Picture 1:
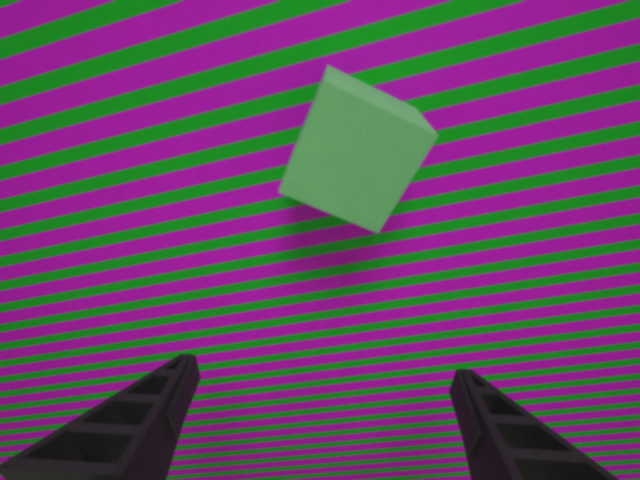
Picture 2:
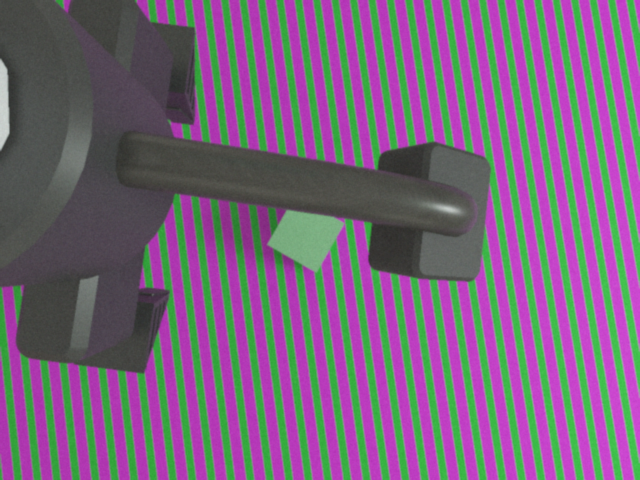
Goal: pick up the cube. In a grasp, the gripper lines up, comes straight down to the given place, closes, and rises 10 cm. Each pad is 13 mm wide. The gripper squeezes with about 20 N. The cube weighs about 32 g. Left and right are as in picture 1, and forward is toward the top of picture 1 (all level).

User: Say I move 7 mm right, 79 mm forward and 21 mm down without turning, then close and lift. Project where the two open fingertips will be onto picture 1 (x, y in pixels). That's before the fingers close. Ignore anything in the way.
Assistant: [197, 139] and [506, 151]

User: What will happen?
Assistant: It's held firmly, and lifts cleanly.
